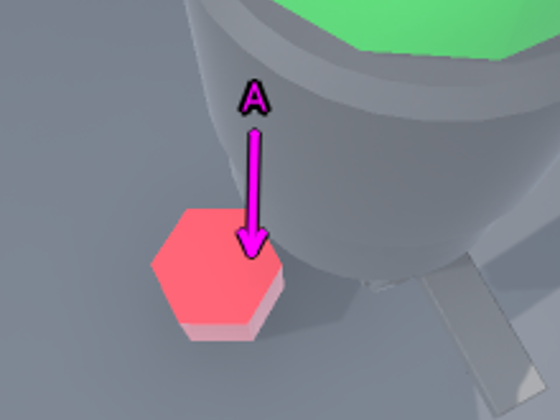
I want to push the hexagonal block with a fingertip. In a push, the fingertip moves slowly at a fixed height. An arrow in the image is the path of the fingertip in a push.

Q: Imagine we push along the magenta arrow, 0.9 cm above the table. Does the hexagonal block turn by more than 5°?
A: Yes.
